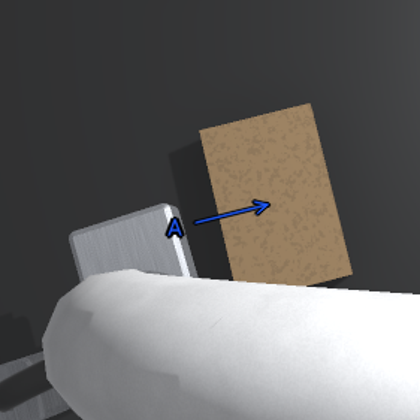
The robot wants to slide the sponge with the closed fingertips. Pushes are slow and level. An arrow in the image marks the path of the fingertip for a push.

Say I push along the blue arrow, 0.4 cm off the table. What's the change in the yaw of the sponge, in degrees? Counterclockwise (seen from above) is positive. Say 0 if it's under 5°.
0

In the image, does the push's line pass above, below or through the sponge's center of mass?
Through it

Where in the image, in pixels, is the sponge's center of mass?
(277, 203)
